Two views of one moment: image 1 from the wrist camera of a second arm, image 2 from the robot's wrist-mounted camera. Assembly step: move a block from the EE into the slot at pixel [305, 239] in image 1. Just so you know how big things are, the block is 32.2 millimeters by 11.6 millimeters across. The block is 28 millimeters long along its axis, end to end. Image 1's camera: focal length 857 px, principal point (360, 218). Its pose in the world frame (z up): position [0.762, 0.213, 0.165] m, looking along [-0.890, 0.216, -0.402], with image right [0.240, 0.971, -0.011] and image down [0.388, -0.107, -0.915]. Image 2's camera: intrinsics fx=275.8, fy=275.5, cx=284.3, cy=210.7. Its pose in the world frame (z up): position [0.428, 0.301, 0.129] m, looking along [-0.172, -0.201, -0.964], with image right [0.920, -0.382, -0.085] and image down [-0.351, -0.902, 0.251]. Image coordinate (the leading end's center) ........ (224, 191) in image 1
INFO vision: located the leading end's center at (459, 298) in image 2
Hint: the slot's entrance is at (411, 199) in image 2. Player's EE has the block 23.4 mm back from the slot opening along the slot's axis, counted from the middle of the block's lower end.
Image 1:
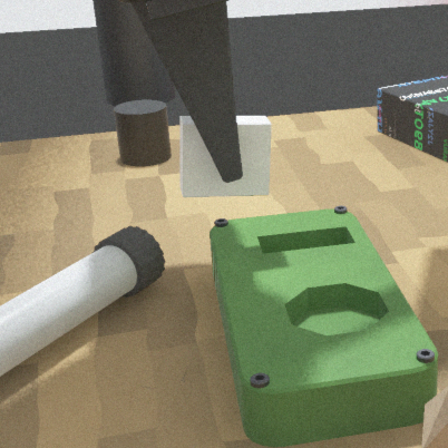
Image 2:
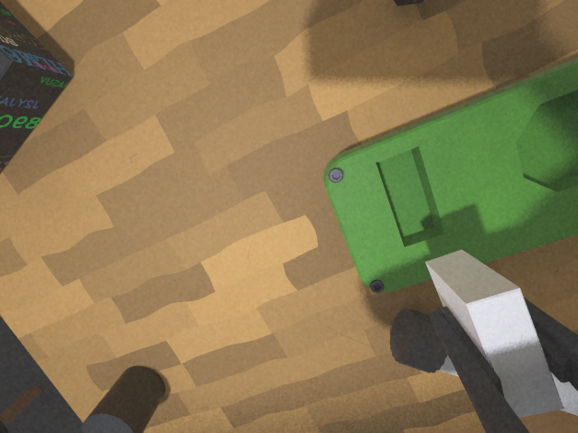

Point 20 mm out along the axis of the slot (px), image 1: (303, 193)
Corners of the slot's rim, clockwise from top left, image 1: (257, 236), (346, 226), (355, 242), (262, 253)
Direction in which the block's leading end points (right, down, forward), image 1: [-0.07, 0.93, 0.35]
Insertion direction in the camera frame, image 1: [0.01, 0.92, 0.40]
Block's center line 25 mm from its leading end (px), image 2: (507, 348)
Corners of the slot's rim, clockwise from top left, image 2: (375, 162), (418, 146), (444, 233), (404, 247)
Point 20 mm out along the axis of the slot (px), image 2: (433, 212)
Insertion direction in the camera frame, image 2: [0.09, -0.25, 0.96]
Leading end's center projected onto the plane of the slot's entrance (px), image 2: (429, 267)
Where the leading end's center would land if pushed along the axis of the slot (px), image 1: (228, 247)

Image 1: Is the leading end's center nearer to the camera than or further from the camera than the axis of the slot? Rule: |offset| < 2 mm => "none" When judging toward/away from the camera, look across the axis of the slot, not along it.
Nearer

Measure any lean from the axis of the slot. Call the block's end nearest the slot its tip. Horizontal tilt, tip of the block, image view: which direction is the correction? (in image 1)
Right

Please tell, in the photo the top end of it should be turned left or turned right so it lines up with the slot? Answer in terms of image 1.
left

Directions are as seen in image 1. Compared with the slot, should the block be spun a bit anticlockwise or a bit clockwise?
clockwise

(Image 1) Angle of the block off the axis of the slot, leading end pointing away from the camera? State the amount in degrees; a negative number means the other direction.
-2.6

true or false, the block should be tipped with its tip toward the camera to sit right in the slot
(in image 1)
false

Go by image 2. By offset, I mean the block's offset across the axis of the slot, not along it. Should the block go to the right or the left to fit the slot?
It should go to the left.

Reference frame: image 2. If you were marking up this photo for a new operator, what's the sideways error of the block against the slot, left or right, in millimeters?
Right, 10.7 mm
